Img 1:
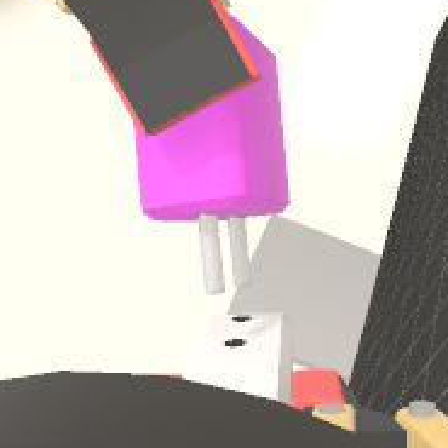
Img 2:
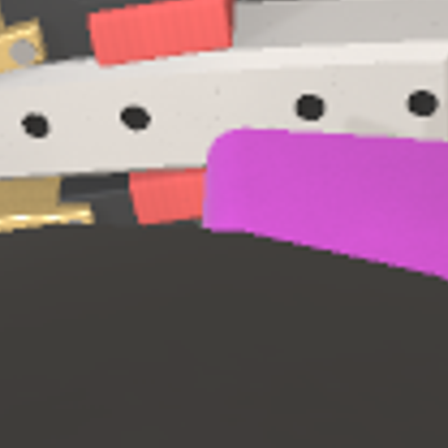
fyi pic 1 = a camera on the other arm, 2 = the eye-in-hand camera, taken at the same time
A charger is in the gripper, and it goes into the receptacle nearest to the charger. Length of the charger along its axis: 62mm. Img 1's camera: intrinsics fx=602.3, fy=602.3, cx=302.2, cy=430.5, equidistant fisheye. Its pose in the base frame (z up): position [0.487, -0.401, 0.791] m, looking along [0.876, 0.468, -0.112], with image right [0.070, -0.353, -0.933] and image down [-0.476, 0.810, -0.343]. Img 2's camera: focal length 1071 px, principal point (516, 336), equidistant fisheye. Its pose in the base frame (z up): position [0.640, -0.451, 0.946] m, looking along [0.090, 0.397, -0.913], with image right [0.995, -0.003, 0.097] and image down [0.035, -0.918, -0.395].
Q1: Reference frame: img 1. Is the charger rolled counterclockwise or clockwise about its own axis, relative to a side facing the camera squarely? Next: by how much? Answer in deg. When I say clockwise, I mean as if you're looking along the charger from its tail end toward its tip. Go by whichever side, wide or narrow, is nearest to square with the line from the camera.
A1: 21° clockwise

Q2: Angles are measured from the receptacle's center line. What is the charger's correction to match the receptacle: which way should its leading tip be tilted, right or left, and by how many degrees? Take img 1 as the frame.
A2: Left, 3 degrees

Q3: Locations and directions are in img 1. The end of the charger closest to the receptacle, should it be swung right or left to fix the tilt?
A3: It should be swung left.

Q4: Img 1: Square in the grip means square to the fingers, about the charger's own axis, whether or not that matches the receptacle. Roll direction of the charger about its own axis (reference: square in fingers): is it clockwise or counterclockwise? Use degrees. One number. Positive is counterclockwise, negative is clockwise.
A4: -13

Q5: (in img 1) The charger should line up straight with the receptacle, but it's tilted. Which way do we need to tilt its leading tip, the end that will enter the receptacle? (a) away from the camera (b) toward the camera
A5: a

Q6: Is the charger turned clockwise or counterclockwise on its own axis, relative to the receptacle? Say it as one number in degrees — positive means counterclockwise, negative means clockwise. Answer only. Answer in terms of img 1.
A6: -14

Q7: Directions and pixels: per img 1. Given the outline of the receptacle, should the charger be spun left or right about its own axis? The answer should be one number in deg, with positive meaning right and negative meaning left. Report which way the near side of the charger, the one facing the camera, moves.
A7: 14

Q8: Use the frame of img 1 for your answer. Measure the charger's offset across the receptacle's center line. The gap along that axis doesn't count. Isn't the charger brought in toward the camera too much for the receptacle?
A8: Yes

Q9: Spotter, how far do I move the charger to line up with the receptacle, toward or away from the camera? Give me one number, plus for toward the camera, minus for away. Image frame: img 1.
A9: -5 mm

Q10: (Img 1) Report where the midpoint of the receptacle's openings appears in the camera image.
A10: (238, 330)

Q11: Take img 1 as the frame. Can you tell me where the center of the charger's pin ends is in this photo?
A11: (230, 289)

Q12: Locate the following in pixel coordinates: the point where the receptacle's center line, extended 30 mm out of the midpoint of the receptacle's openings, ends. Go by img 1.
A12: (231, 211)

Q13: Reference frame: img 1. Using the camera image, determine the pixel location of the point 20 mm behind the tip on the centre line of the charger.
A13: (221, 206)

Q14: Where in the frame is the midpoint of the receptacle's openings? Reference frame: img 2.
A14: (366, 105)

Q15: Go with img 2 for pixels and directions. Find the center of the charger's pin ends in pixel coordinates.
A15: (330, 141)

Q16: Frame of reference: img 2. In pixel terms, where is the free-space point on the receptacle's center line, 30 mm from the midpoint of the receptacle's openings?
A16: (351, 216)

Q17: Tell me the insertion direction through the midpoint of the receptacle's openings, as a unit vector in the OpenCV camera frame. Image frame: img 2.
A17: [-0.04, -0.70, 0.71]

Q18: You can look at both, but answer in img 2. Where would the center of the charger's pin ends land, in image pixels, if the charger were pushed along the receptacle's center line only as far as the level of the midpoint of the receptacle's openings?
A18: (337, 102)

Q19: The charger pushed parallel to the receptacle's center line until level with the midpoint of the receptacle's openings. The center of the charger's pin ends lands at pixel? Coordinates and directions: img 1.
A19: (233, 336)

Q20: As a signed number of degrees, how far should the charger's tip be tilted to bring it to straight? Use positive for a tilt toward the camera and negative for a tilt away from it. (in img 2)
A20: +6°

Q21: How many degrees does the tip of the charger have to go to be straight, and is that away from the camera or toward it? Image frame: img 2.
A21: 6°, toward the camera

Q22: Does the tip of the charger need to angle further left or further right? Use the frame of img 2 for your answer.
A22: Further right

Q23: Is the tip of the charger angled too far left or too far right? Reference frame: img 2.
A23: Too far left

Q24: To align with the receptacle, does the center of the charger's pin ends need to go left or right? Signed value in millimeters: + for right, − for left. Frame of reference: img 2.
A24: 5

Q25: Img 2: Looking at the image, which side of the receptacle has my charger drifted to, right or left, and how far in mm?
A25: Left, 5 mm
